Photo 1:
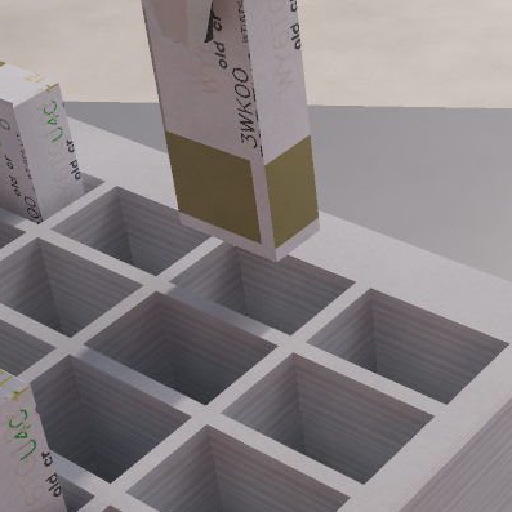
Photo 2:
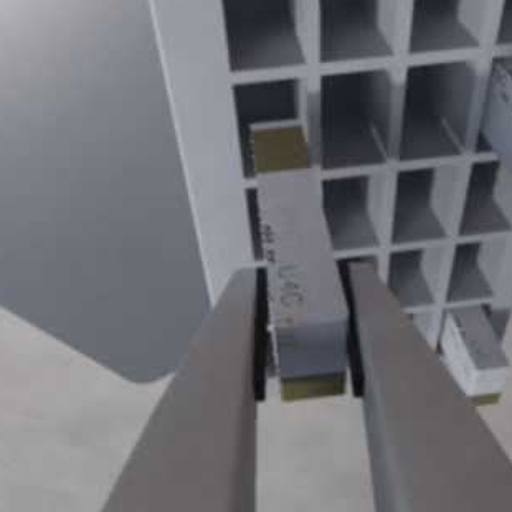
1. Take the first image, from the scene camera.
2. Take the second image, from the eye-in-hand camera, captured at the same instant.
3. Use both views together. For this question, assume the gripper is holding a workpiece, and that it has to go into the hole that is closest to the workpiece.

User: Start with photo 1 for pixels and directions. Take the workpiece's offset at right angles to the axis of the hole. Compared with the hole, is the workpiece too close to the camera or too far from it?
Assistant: Too far

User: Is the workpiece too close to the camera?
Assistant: No.

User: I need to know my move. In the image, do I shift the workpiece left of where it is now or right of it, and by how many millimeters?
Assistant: Right of it, 0.6 mm

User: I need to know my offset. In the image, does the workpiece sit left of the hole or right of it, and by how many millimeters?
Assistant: Left of it, 0.6 mm
